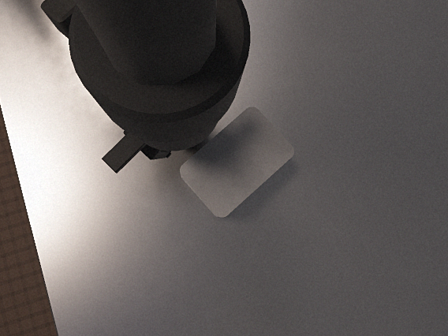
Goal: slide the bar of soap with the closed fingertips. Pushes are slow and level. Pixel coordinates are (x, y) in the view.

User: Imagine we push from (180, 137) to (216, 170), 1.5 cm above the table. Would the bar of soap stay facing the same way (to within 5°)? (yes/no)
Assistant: no
